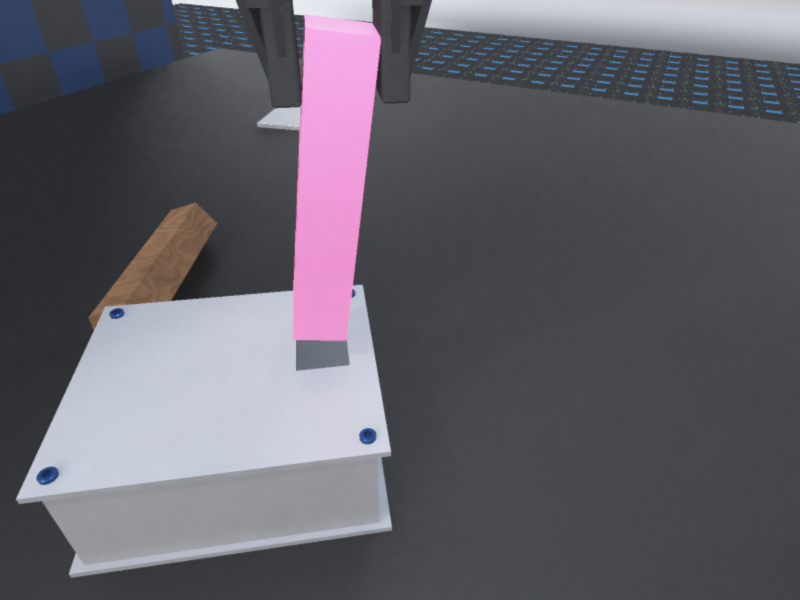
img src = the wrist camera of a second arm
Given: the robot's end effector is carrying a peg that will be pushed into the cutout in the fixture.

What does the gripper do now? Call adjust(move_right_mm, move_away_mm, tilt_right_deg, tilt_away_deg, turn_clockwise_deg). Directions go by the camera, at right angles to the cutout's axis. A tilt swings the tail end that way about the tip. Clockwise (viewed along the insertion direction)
adjust(0.1, -0.2, -8, 0, 0)
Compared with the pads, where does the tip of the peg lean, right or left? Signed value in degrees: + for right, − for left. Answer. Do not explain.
-8
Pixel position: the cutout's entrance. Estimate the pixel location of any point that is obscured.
[321, 350]
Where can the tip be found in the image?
[318, 323]
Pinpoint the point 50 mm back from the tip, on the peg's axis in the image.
[330, 173]
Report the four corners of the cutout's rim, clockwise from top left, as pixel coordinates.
[295, 336], [345, 331], [349, 365], [295, 370]
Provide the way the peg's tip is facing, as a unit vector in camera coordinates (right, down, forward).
[-0.15, 0.81, 0.56]
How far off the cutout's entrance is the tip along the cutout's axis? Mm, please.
11.0 mm
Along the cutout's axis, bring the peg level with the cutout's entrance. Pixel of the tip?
[321, 349]
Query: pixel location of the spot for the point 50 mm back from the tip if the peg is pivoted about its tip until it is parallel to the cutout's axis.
[302, 172]
